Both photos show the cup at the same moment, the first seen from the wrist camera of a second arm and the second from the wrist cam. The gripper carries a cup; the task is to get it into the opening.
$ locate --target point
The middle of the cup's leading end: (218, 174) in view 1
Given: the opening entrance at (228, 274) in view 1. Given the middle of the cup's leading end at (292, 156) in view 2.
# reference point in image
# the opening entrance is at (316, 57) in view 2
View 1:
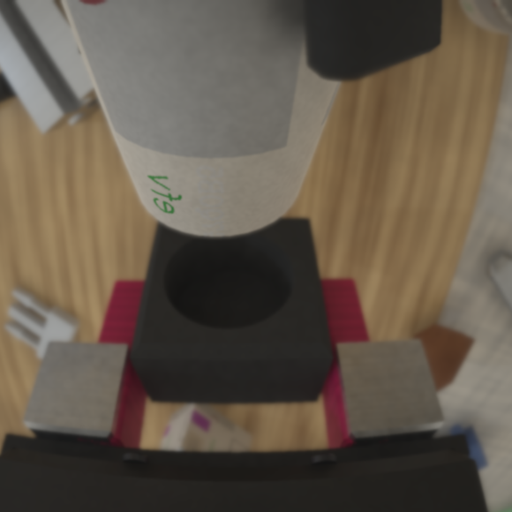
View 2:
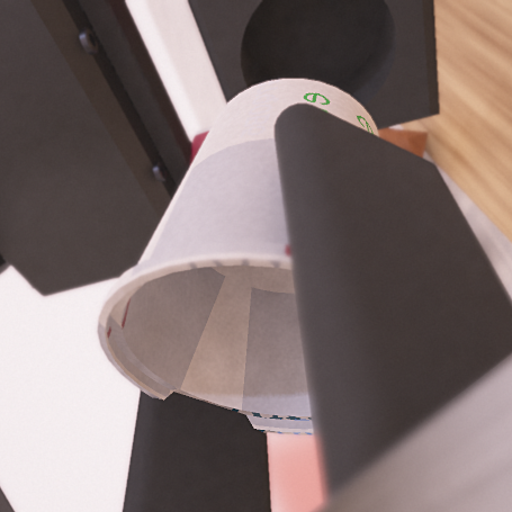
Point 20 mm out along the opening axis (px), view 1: (224, 207)
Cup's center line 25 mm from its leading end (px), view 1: (216, 36)
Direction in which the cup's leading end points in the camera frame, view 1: [-0.03, 0.60, 0.80]
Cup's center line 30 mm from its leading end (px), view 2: (273, 304)
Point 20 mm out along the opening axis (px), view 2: (321, 111)
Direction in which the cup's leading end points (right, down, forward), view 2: [0.15, -0.81, 0.56]
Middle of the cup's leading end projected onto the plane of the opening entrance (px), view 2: (290, 62)
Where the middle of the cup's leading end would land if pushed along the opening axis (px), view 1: (226, 292)

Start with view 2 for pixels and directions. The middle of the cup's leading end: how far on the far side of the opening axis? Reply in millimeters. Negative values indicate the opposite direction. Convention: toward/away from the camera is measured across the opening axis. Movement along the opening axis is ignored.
0

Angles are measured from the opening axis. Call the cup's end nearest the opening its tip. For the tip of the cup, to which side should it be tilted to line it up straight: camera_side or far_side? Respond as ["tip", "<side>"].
["tip", "far_side"]

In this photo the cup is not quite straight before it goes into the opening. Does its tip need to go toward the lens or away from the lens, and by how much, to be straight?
Away from the lens, 3.4°

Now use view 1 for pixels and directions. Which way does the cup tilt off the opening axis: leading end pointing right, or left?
Left

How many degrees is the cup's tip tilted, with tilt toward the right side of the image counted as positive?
-1.8°
